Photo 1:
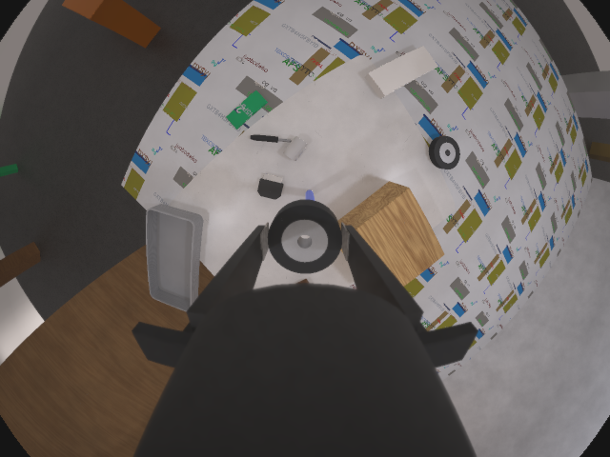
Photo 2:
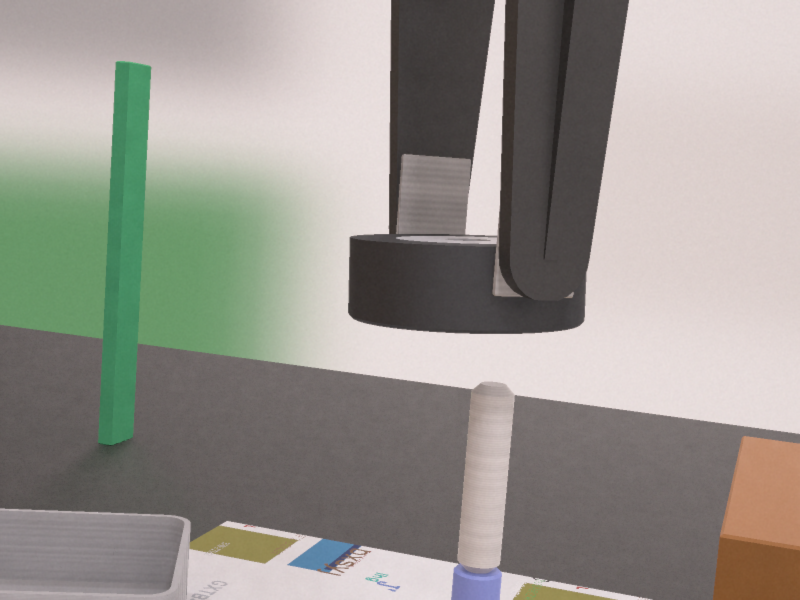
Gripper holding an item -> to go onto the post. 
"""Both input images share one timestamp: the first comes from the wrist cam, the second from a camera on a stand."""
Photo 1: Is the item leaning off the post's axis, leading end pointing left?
No
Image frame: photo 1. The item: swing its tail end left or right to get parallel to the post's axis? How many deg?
Right, 2 degrees
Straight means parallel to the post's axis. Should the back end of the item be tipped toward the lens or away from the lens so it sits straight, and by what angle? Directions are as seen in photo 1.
Toward the lens, 2°
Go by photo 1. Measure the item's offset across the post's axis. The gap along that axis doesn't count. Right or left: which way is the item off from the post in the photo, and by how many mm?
Left, 5.8 mm
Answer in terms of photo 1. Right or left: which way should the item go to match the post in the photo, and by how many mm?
Right, 5.8 mm
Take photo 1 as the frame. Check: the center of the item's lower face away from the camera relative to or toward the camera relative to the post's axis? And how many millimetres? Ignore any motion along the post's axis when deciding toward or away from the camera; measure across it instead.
Away, 5.1 mm
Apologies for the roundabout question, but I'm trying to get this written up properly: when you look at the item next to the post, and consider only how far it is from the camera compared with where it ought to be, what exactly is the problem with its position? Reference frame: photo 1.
It's too far from the camera
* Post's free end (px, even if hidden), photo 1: (312, 220)
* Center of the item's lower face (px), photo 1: (305, 232)
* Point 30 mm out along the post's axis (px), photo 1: (313, 232)
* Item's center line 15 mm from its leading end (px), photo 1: (304, 240)
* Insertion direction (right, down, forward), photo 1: [0.00, -0.31, 0.95]
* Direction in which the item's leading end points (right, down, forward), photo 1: [0.04, -0.35, 0.94]
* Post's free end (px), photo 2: (493, 384)
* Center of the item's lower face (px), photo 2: (465, 319)
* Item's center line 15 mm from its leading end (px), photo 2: (467, 251)
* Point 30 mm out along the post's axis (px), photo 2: (505, 247)
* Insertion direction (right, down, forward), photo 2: [-0.07, 0.99, 0.12]
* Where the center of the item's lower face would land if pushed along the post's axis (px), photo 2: (460, 379)
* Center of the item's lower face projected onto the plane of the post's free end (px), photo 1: (305, 227)
